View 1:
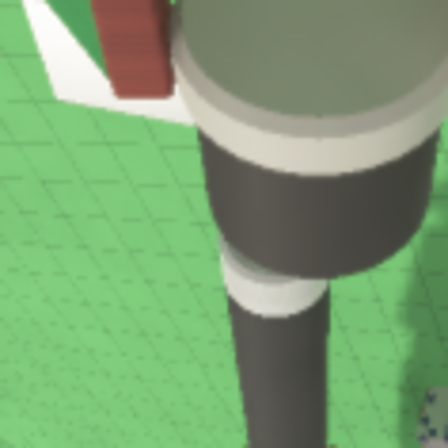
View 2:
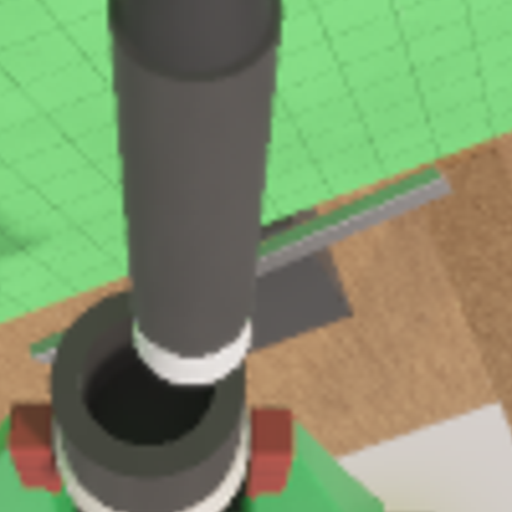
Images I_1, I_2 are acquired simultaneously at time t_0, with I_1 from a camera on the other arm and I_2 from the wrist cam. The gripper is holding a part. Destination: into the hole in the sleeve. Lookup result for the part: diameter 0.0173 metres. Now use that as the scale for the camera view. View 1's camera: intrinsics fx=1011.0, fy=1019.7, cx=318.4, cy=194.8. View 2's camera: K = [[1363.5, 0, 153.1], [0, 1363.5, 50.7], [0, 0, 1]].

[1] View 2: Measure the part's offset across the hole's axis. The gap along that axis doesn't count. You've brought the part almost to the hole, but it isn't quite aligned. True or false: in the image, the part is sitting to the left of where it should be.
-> False
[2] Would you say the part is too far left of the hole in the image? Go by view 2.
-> No
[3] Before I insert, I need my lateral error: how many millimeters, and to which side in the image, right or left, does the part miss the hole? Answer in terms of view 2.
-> 6.9 mm, right
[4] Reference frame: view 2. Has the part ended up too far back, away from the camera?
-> Yes
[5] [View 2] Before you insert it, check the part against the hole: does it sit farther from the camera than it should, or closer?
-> Farther
